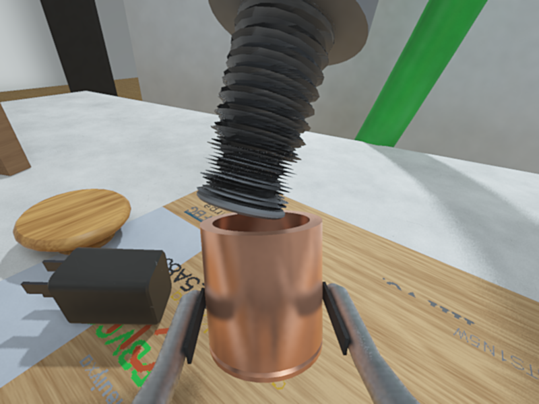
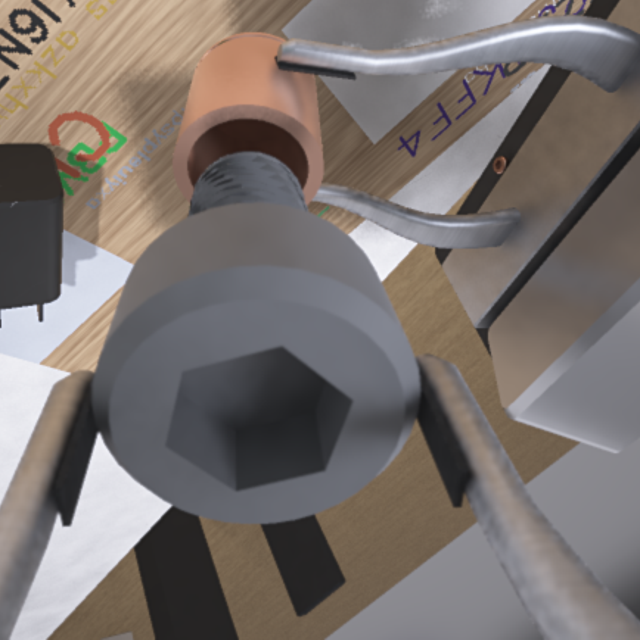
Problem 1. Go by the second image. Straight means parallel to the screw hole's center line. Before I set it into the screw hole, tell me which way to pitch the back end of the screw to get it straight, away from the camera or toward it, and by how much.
Away from the camera by 17°
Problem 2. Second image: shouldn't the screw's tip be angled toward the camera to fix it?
yes
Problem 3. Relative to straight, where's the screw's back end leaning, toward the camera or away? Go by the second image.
It's leaning toward the camera.
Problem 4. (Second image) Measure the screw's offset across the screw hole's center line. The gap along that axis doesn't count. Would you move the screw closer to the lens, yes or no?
Yes
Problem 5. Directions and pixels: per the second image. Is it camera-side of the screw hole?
No.
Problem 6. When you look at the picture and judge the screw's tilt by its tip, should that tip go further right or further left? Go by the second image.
The tip should go further right.
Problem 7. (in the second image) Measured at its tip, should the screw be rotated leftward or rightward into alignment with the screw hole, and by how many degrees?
Rightward, 3°
